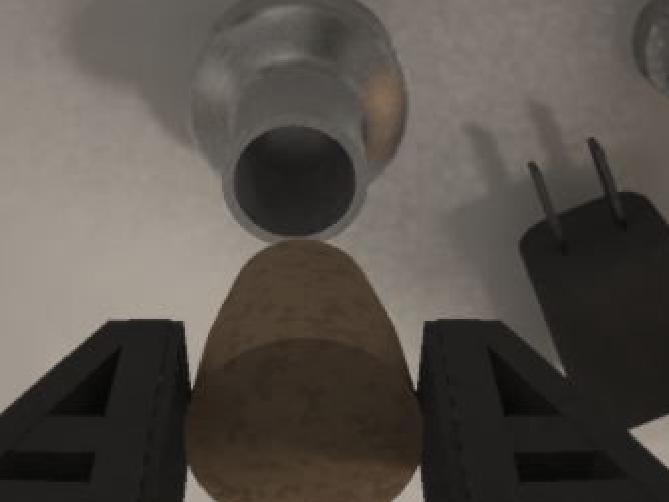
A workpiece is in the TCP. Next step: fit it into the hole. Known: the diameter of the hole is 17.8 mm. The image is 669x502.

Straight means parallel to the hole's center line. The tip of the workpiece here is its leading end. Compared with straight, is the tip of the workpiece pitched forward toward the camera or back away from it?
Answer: The tip is pitched back away from the camera.
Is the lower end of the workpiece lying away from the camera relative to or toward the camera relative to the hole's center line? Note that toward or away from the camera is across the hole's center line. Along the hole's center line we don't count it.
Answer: Toward
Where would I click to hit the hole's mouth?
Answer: (294, 182)
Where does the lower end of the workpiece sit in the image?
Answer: (301, 303)
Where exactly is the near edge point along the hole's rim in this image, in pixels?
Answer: (296, 125)
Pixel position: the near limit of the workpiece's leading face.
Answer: (303, 239)
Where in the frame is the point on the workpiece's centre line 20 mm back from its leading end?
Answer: (304, 420)
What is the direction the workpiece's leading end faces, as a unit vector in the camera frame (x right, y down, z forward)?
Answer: [-0.01, -0.49, 0.87]
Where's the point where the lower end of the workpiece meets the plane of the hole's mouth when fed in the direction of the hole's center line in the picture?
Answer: (304, 142)
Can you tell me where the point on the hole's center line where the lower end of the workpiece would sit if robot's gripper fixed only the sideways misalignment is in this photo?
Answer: (287, 356)
